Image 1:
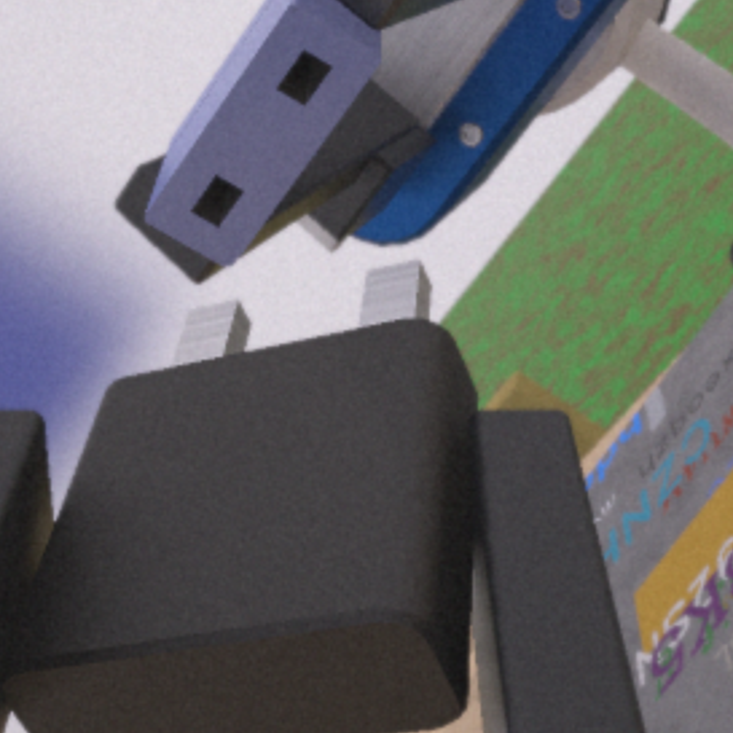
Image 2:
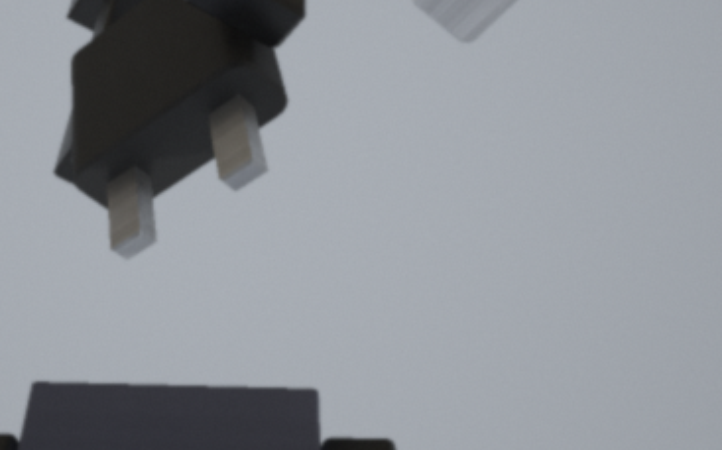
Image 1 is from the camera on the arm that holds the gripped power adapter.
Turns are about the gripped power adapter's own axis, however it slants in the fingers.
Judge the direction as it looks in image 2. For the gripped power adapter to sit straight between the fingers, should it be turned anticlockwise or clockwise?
Anticlockwise
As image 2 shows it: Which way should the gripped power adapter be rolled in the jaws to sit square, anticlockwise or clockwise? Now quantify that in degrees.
20.2° anticlockwise
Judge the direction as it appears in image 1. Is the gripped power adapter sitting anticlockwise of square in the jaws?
Yes
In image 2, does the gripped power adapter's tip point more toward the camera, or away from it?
Toward
